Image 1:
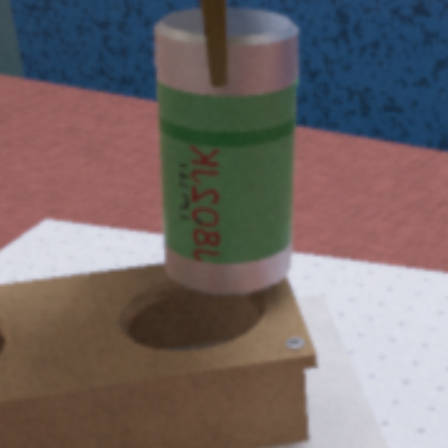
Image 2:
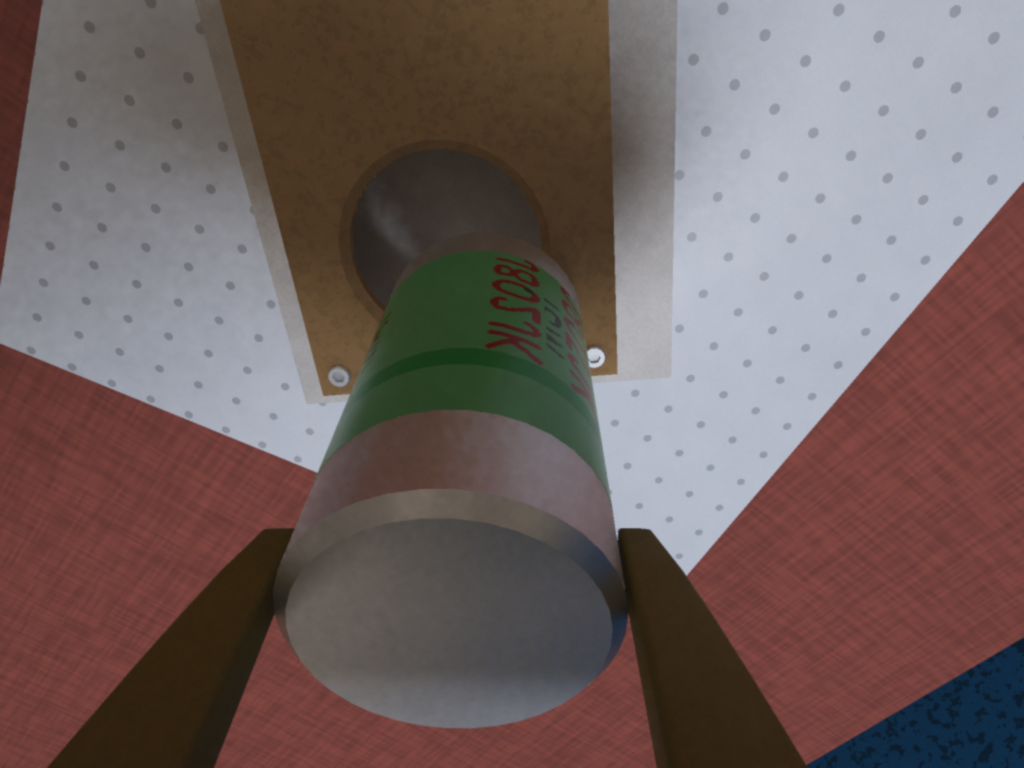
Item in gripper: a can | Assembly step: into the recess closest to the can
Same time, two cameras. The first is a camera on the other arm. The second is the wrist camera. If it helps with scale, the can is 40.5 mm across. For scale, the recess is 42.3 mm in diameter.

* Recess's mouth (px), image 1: (192, 310)
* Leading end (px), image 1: (228, 268)
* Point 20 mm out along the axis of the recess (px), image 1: (185, 254)
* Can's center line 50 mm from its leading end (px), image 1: (227, 118)
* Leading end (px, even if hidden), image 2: (485, 320)
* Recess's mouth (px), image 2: (444, 251)
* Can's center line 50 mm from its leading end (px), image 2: (468, 472)
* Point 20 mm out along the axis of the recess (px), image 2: (432, 281)
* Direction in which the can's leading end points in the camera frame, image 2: [0.01, -0.53, 0.84]
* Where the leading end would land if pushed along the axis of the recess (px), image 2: (488, 305)
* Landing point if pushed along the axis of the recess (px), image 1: (230, 293)
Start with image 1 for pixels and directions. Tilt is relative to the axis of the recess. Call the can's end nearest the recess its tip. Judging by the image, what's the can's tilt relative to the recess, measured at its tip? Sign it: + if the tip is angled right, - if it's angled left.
-5°
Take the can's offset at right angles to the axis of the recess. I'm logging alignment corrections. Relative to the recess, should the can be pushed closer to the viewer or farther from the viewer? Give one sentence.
It should be pushed closer to the viewer.
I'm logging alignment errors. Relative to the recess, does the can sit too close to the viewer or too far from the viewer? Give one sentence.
It sits too far from the viewer.
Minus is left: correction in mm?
-12.7 mm
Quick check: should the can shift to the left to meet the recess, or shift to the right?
It should shift to the left.
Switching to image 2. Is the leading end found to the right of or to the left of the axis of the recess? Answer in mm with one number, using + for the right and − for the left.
+12.4
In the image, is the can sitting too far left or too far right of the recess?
Right
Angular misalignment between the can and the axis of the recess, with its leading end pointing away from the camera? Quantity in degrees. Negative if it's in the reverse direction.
-5
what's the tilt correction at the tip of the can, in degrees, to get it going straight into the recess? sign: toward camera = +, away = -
-5°
